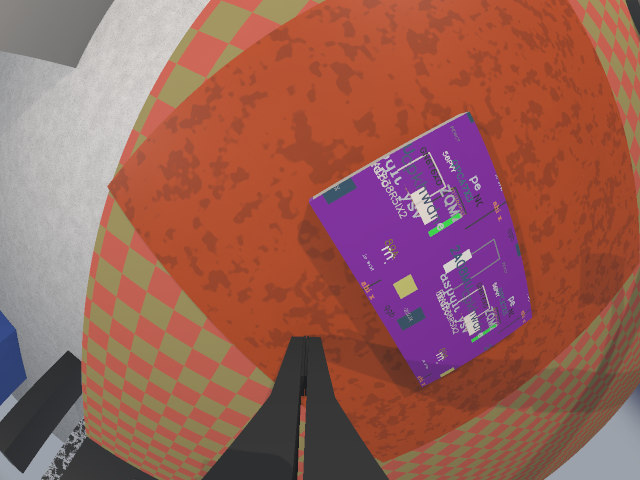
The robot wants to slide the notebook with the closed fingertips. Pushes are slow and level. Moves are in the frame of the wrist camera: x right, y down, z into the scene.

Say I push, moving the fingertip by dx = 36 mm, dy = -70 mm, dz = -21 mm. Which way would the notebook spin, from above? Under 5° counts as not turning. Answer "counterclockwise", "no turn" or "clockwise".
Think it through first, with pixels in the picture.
The push goes from (306, 345) to (377, 221).
In the picture, it goes mostly up.
The center of mass is at (448, 270).
The push's line passes left of the center of mass.
Pushing up, left of the center of mass, turns it clockwise.
Answer: clockwise
